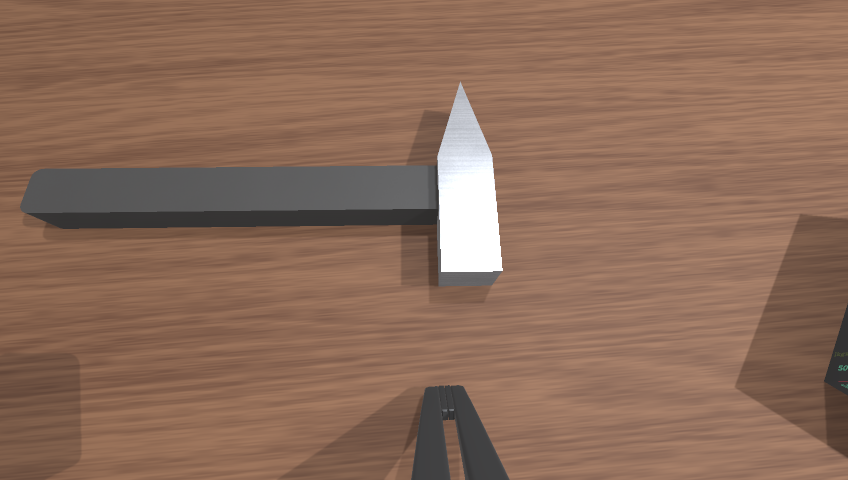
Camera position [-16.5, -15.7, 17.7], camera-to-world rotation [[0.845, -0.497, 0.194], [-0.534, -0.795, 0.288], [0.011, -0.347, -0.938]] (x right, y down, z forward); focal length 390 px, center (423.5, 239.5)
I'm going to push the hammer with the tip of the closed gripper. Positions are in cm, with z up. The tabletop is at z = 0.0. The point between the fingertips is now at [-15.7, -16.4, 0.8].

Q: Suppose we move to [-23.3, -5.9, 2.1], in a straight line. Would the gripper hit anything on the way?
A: No.

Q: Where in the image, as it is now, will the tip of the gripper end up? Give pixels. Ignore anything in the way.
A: [153, 263]

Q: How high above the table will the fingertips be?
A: 2.1 cm

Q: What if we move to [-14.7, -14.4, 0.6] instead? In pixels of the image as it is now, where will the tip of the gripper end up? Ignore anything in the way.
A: [438, 332]
